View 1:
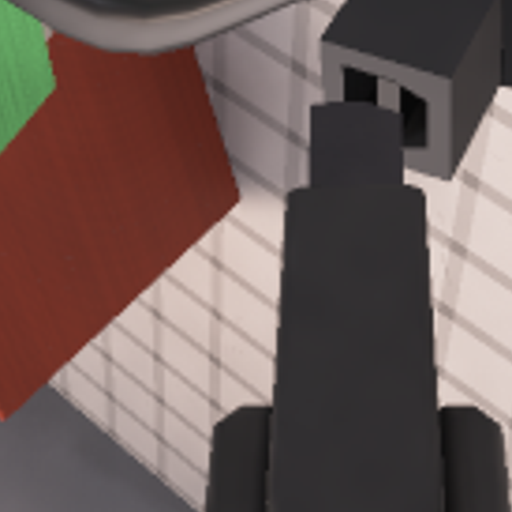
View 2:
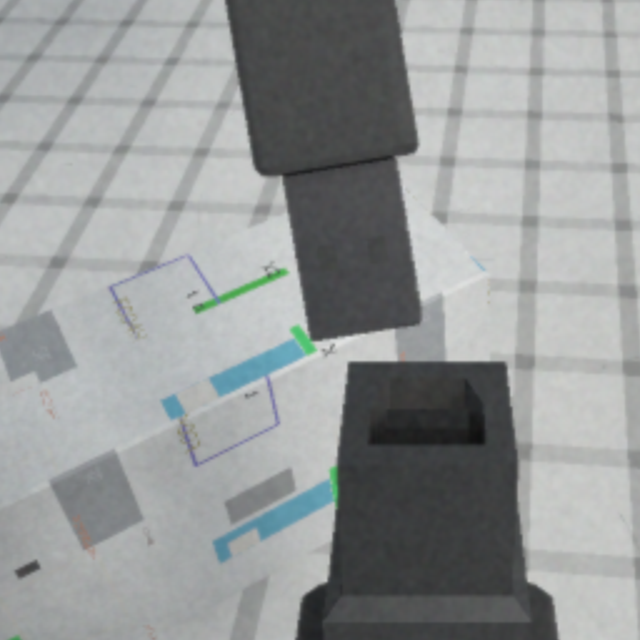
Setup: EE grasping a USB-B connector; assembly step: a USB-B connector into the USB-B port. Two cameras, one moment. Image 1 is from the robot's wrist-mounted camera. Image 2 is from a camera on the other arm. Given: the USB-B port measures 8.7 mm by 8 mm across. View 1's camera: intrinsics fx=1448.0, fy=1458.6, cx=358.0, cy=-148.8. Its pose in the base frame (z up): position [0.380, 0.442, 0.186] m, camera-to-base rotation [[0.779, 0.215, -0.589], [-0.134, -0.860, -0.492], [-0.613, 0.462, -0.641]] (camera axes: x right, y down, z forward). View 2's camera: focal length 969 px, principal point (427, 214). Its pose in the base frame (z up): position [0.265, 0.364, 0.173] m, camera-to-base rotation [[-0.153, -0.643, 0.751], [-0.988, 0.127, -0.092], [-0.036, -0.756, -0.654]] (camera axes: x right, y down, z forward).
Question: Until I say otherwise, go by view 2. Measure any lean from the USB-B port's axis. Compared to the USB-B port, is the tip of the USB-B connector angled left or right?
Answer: Right.

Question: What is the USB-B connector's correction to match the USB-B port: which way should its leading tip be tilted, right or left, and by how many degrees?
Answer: Left, 8.5 degrees

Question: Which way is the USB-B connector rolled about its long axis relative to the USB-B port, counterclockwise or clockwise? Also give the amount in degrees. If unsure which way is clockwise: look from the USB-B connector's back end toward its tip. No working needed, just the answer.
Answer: counterclockwise, 1.5°

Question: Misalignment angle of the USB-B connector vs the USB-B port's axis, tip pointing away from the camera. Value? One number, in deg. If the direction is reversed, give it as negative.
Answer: -25.3

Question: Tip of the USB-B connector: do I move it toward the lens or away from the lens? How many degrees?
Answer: Away from the lens, 25.3°

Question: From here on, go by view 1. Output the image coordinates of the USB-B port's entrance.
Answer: (385, 112)

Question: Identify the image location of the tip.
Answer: (357, 139)

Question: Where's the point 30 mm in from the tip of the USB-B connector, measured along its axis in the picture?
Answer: (357, 437)

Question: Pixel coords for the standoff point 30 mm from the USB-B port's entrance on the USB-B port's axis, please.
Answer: (220, 393)

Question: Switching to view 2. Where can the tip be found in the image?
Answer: (369, 325)

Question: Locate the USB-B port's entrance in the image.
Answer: (427, 409)

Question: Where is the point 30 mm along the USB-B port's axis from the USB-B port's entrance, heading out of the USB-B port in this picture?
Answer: (427, 27)

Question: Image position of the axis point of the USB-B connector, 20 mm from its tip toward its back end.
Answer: (324, 56)

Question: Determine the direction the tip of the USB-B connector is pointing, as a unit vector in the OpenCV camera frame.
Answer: [0.16, 0.99, 0.05]

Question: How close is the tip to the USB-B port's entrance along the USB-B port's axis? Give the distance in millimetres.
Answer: 7.2 mm

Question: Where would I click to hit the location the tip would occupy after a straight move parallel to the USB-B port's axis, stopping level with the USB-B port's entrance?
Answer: (372, 403)

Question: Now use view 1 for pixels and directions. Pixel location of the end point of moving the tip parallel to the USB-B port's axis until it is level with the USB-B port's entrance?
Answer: (392, 80)
